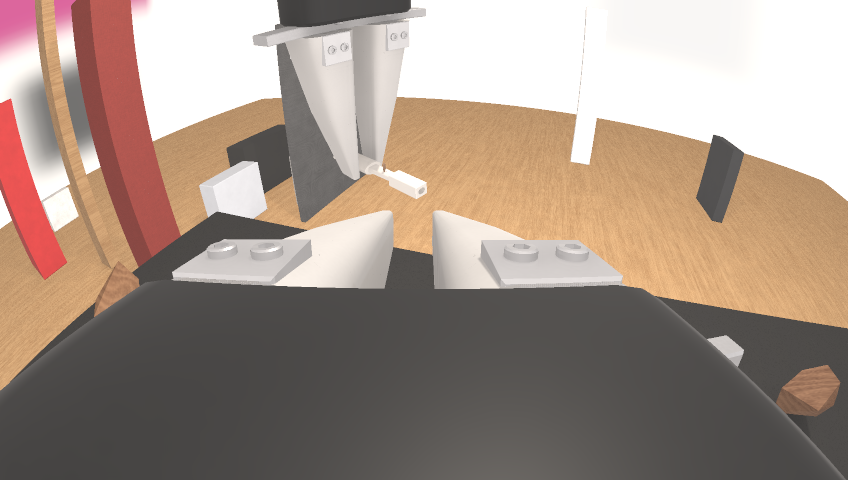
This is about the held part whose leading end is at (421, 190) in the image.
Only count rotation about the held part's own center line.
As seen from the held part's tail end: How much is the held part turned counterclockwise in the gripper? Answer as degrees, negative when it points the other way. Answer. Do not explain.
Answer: 0
